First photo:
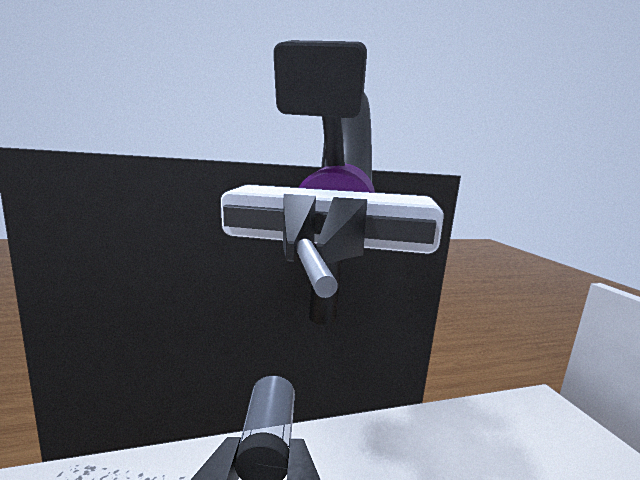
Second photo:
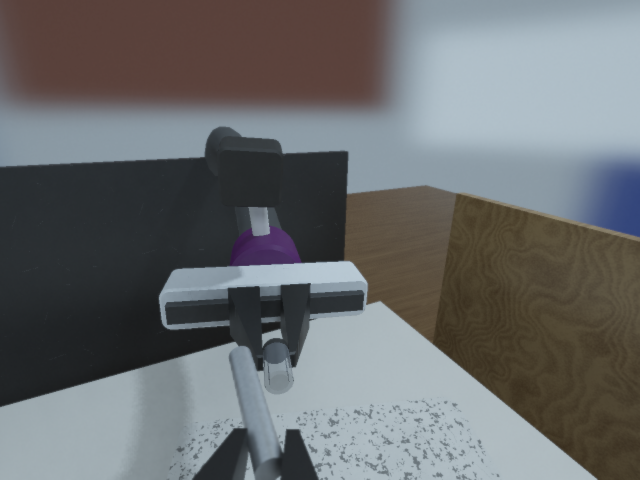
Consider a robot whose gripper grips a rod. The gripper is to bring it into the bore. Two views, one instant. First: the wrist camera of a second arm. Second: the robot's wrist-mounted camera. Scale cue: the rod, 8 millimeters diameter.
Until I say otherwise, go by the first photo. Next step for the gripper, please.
Tilt the rod's tail end 11° to the right, pivoting on its tip. Shift the rod 0.014 m to the left and 0.030 m further from the camera. Then slide it straight in.
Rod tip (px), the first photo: (326, 286)
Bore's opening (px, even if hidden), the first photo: (273, 393)
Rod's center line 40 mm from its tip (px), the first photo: (306, 250)
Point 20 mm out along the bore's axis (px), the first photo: (280, 353)
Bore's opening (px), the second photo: (279, 382)
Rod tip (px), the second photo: (239, 355)
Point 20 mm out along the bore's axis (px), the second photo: (283, 420)
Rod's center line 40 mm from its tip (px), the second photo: (266, 454)
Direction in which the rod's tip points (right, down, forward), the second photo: [-0.38, -0.30, 0.88]
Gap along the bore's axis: 0.016 m
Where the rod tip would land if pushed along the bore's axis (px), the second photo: (240, 329)
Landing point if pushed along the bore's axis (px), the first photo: (328, 311)
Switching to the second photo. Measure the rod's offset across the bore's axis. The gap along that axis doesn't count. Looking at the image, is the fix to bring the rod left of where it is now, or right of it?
The fix is to bring it right.
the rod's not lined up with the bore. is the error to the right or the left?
to the left
